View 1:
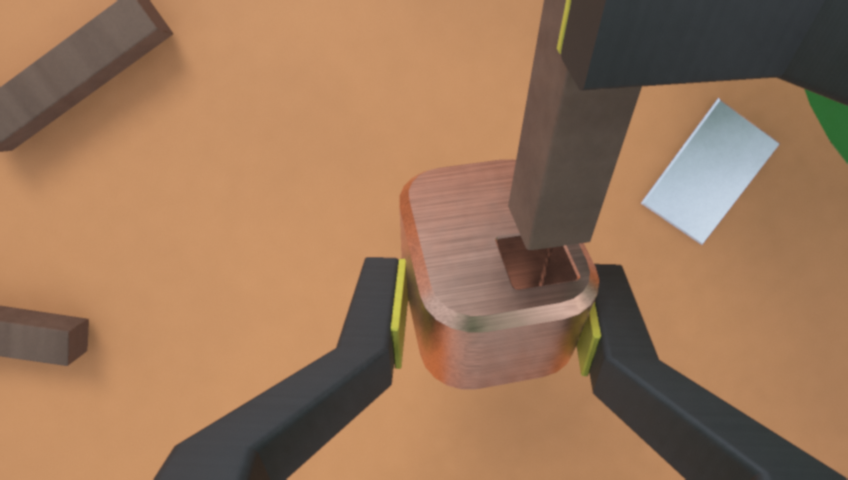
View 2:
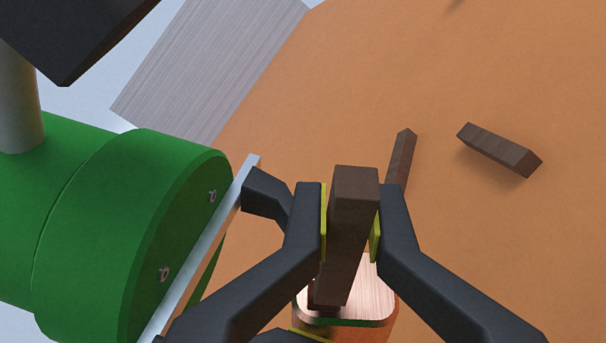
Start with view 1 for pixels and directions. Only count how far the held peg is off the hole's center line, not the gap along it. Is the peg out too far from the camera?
Yes
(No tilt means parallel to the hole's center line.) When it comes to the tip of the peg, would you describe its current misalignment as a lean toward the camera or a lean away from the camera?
Toward
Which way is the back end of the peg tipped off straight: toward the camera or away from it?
The back end is tipped away from the camera.
